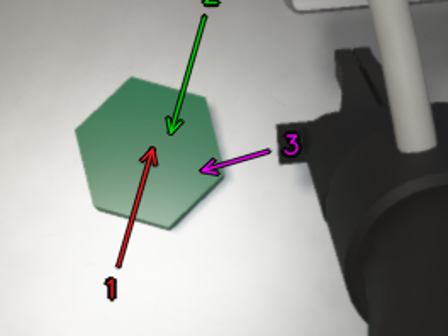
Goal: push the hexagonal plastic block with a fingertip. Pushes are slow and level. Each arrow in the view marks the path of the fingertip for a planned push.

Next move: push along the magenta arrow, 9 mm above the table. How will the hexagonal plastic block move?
It slides, and turns clockwise by about 15° (seen from above).
